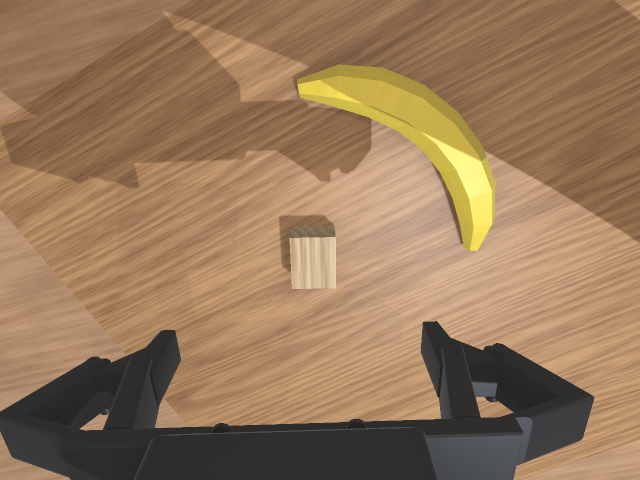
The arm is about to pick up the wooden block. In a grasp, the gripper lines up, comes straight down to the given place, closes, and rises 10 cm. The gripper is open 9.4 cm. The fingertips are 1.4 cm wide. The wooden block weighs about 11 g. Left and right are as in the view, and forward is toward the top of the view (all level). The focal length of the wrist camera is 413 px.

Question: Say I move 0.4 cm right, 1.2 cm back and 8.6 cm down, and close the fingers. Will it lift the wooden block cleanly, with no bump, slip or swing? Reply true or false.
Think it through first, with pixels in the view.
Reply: Open fingertips: (233, 271) and (392, 265)
Their height above the table: 2.3 cm
Way in: clear.
Between the pads: nothing. They close 0.4 cm short of it.
Answer: false

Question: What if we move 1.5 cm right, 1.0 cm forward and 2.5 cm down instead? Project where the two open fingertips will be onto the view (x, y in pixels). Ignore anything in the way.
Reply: (228, 291) and (445, 284)

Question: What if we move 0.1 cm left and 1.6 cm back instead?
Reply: (180, 377) and (415, 370)

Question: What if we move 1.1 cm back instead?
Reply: (182, 368) and (418, 360)

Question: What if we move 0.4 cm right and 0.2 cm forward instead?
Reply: (187, 341) and (432, 333)
